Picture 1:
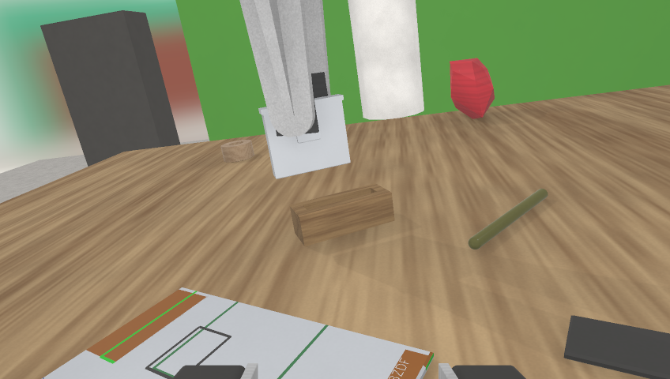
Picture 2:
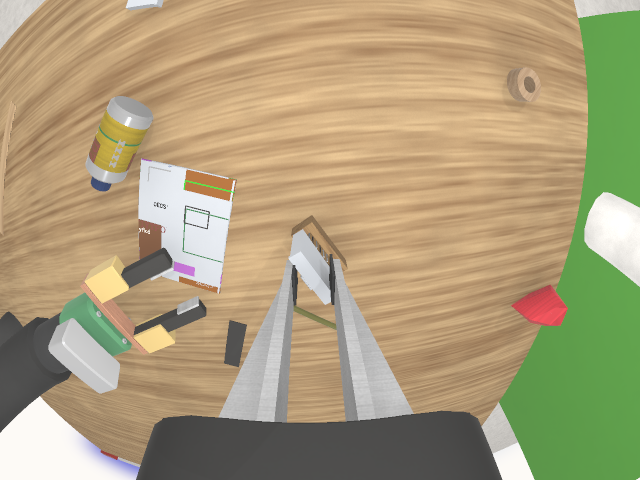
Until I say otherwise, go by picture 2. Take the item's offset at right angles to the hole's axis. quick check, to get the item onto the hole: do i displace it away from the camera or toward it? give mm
away from the camera, 8.9 mm
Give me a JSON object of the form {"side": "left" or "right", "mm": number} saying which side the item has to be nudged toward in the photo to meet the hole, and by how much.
{"side": "right", "mm": 4.5}
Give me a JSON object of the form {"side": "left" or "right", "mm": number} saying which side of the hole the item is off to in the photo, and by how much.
{"side": "left", "mm": 4.5}
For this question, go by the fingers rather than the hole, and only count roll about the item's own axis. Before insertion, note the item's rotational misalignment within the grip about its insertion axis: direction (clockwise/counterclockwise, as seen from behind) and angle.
Counterclockwise, 32°
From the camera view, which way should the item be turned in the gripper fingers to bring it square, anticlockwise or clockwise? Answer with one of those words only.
clockwise
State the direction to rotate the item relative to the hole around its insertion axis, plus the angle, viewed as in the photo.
counterclockwise, 3°
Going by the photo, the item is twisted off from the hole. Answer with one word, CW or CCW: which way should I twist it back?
CCW
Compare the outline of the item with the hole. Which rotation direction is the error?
Clockwise
